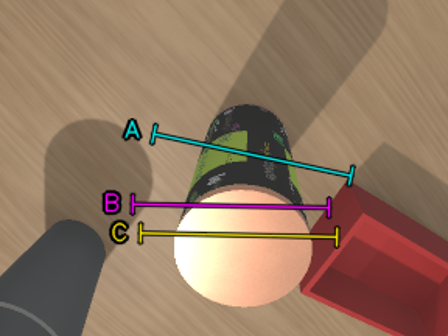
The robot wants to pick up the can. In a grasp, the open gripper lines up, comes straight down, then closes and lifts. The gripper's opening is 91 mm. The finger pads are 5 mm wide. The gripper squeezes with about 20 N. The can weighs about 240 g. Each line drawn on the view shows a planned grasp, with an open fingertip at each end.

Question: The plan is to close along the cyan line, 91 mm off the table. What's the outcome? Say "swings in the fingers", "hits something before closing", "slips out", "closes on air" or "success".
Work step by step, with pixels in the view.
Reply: Open fingertips: (153, 134) and (351, 175)
Way in: clear.
The fingers overlap it by 43 mm from their tips.
They meet a corner or a slope.
That's too steep for friction to hold.
Answer: slips out
